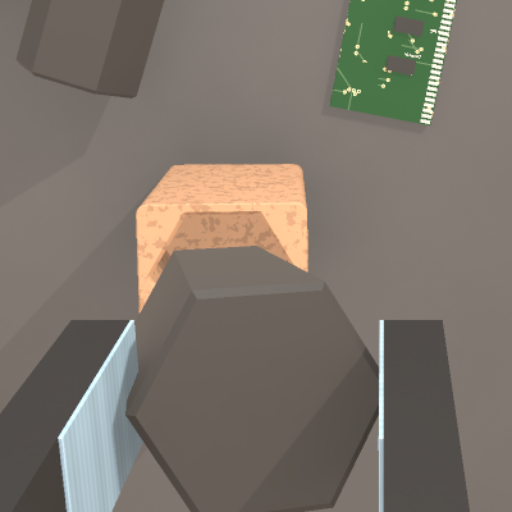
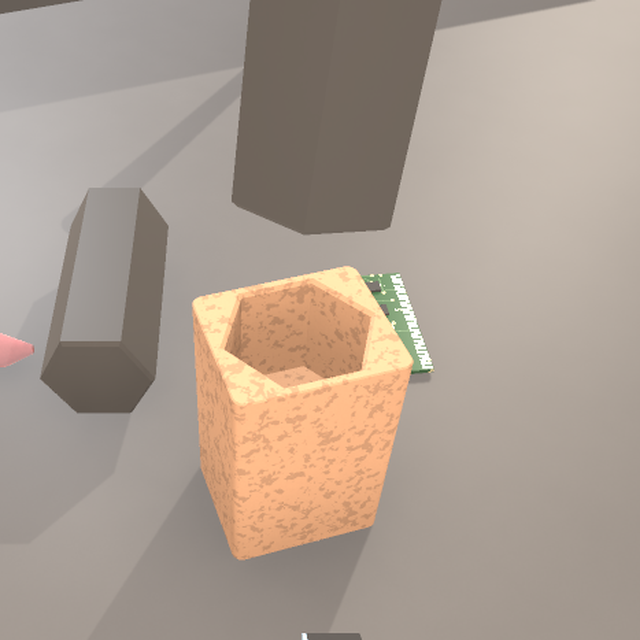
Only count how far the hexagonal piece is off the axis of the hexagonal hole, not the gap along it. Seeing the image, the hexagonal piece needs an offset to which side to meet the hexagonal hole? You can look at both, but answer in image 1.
The left
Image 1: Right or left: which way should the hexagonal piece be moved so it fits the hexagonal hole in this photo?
left
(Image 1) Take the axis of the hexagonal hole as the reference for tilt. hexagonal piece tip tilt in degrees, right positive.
-6
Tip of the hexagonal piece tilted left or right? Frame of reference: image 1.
Left
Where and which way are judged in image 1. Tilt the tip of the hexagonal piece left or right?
Right
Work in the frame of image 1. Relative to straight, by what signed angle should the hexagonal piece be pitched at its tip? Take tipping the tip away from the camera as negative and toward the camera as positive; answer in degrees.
+12°
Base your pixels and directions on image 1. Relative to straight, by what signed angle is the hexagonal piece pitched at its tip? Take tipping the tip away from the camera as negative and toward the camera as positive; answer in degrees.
-12°
